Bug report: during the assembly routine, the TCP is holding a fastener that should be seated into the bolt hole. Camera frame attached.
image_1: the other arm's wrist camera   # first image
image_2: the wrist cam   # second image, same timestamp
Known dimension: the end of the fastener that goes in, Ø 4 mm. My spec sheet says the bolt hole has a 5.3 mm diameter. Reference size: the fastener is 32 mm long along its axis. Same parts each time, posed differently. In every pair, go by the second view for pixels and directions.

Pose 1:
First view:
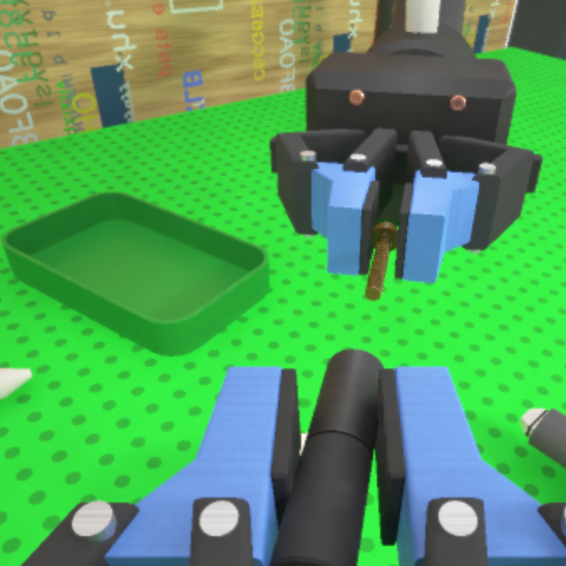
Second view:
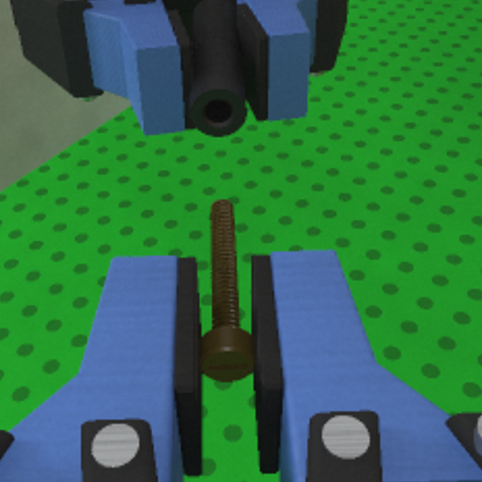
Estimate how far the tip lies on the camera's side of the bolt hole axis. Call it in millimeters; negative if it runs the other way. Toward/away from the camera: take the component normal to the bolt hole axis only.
0

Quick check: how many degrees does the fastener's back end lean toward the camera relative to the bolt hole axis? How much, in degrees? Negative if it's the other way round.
0

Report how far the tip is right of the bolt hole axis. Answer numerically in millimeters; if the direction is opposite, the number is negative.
0

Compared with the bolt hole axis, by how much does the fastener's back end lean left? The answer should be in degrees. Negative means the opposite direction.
0

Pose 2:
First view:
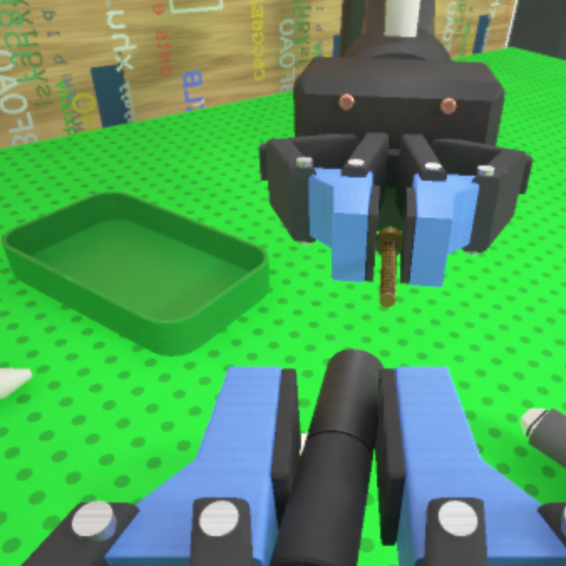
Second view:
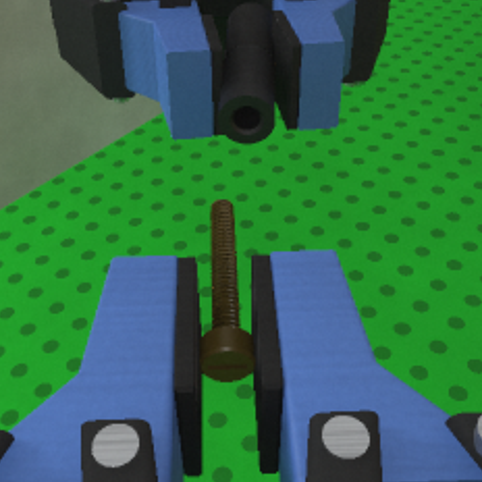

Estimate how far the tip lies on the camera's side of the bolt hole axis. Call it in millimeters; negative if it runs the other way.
0

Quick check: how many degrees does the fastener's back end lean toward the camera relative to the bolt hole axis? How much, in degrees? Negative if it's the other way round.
0

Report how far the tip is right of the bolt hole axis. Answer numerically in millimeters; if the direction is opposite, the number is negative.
-4

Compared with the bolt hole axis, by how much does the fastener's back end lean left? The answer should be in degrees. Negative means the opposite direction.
-4

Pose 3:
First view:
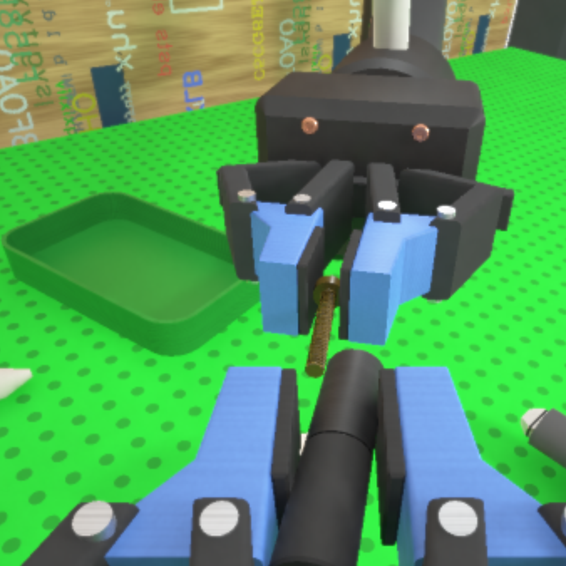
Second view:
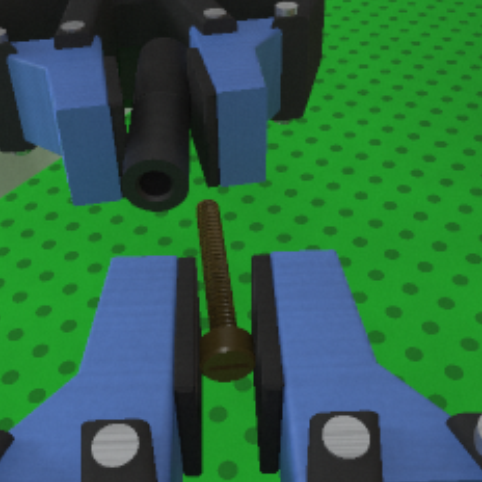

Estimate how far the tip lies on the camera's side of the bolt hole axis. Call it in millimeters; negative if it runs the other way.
-2

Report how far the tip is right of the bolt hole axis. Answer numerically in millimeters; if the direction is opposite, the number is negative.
9

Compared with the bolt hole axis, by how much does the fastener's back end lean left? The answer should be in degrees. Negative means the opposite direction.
-5

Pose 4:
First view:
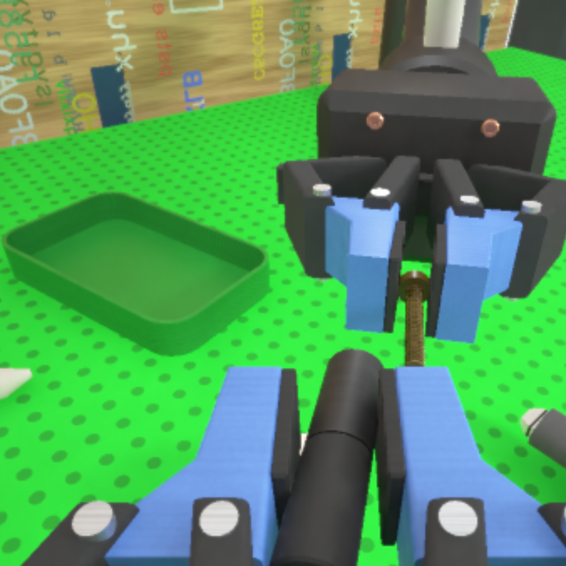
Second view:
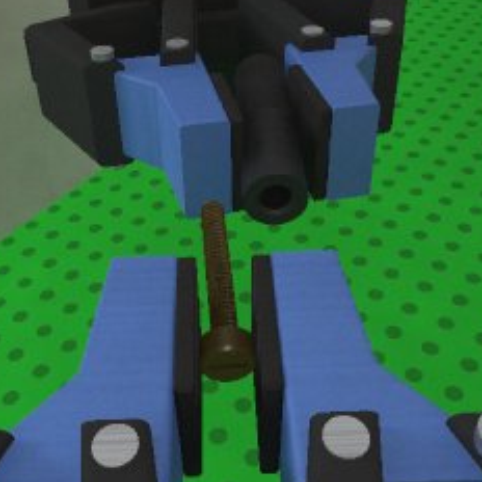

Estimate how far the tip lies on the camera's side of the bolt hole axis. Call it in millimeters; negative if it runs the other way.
1

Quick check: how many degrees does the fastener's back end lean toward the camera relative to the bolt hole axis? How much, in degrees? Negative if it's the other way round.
0

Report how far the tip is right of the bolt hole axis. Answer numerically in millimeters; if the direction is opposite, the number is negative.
-11

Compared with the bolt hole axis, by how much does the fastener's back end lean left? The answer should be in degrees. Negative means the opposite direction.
-3
